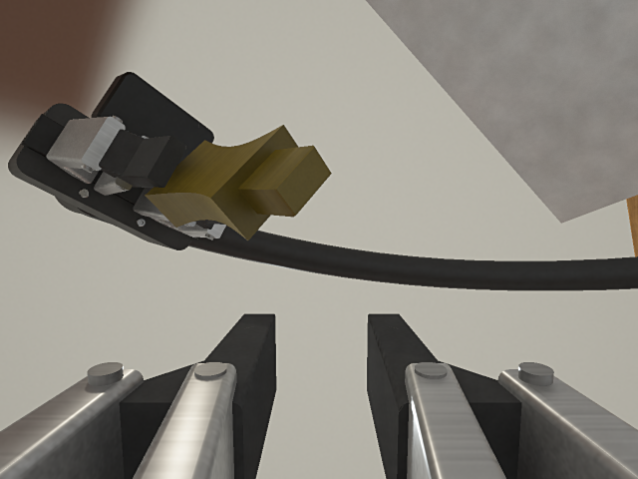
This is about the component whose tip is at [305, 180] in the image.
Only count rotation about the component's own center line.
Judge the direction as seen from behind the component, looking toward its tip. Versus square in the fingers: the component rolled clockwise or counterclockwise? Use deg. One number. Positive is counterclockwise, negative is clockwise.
+17
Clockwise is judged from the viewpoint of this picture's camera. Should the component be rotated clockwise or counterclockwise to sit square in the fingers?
counterclockwise
